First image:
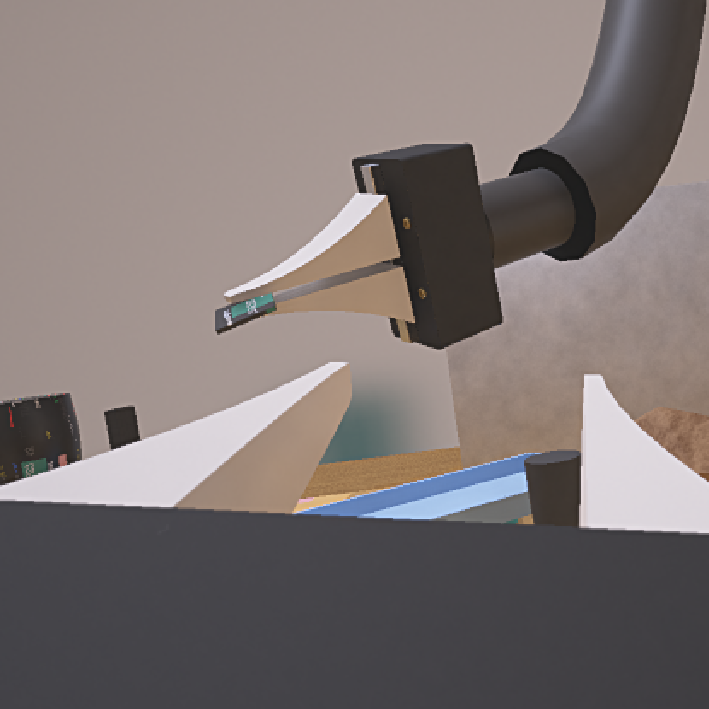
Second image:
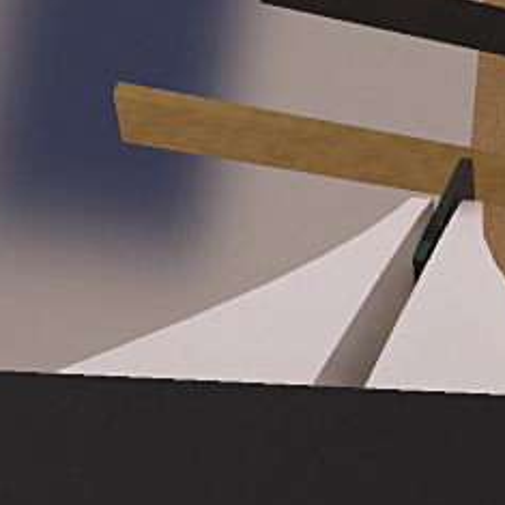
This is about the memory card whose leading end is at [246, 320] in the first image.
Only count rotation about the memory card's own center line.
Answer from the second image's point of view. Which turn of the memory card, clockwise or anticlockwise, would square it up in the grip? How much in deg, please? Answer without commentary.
10° anticlockwise
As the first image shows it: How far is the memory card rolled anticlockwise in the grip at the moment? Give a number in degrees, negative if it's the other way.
+10
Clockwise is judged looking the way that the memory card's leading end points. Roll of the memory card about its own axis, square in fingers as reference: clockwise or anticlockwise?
Clockwise
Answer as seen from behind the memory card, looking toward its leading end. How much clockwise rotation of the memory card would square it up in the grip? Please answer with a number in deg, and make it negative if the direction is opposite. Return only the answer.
-10
